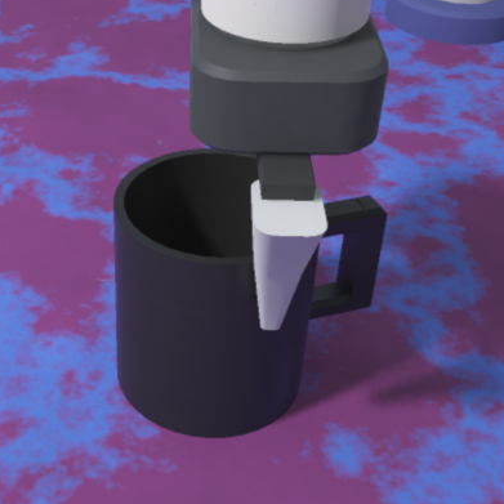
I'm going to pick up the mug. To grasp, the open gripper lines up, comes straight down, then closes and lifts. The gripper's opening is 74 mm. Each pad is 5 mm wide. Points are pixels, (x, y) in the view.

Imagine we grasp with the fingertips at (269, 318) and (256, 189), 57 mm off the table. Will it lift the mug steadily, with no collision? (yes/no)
yes
